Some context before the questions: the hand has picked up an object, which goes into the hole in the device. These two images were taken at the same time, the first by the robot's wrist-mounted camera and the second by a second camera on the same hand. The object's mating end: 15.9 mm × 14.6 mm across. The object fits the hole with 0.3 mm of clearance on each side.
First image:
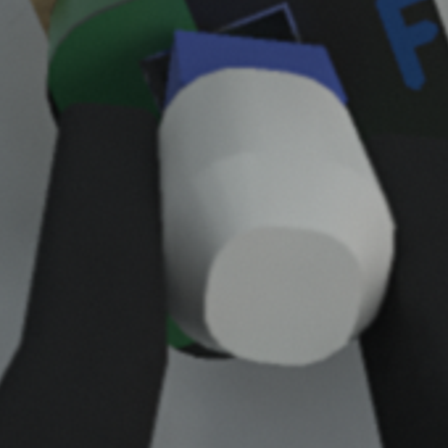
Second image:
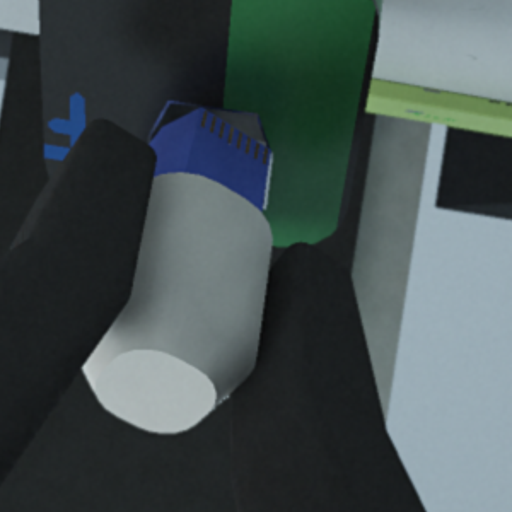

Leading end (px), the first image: (239, 100)
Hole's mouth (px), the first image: (237, 95)
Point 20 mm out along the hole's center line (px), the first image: (262, 172)
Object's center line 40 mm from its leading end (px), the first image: (282, 293)
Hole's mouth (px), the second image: (209, 154)
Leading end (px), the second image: (207, 162)
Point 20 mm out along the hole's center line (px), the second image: (181, 252)
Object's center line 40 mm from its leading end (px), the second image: (155, 389)
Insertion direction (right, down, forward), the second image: [0.16, -0.61, 0.77]
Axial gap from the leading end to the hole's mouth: 0.0018 m
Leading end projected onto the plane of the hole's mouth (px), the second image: (209, 155)
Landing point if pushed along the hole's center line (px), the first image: (237, 95)
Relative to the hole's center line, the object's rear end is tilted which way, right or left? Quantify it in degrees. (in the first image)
Left, 2°
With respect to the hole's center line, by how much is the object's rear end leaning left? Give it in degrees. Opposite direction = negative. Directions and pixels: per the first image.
2
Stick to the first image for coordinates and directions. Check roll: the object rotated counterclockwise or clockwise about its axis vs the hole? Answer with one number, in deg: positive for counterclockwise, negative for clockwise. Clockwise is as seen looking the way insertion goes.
-29
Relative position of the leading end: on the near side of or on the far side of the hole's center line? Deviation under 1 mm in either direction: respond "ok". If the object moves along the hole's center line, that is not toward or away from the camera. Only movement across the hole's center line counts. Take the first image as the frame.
ok
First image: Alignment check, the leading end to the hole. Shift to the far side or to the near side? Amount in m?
Far side, 0.0001 m
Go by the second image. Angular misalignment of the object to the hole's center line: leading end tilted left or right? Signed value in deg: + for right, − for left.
-2
